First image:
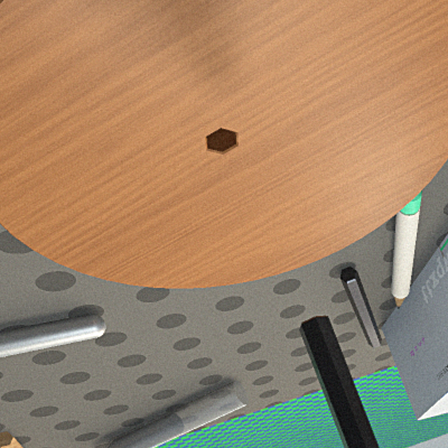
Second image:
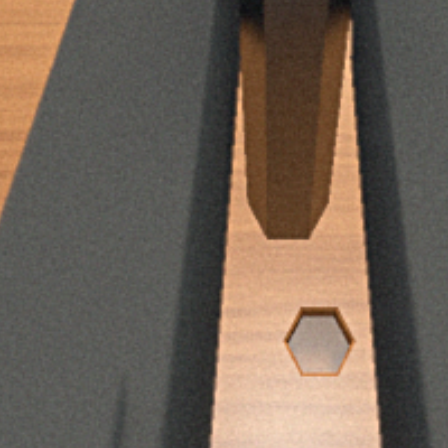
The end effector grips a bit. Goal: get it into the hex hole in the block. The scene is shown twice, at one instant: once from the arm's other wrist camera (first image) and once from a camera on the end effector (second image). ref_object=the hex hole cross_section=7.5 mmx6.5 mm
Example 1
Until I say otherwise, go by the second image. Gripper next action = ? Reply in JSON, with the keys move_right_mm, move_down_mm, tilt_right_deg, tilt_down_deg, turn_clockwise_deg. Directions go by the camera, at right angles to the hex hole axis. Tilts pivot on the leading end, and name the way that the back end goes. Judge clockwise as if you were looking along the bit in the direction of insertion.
{"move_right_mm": 3.4, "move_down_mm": 7.6, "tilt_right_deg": -1, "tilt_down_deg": 7, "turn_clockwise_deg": 0}
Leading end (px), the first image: (312, 321)
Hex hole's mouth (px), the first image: (221, 141)
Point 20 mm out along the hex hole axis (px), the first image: (248, 217)
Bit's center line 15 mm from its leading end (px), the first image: (338, 386)
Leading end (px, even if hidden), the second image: (288, 204)
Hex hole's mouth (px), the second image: (319, 341)
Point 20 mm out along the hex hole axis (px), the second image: (322, 325)
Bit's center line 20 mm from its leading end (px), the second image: (290, 123)
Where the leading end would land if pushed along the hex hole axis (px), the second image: (289, 268)
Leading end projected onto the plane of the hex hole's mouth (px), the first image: (252, 152)

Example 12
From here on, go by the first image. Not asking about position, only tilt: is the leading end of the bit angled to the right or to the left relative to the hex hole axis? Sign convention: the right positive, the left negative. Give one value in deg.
-1

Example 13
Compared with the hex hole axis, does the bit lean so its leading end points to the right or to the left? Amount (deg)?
1° left

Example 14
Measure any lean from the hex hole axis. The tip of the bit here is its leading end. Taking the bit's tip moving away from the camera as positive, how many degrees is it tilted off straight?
-7°

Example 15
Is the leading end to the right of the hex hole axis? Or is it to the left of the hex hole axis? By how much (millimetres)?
5.6 mm right

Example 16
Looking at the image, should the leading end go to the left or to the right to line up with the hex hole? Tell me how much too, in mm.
5.6 mm left
